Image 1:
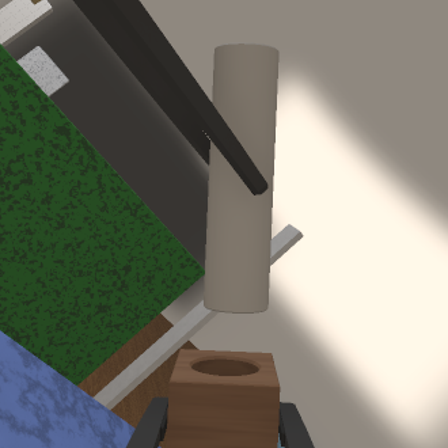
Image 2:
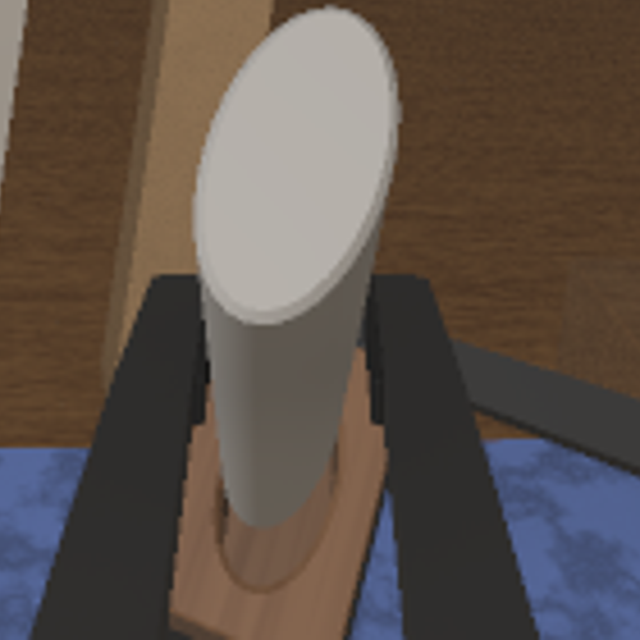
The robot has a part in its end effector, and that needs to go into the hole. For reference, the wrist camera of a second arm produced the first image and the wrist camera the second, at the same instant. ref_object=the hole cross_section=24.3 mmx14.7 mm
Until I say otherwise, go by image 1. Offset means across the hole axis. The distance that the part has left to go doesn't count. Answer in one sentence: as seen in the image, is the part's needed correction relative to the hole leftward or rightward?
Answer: Its needed correction is leftward.
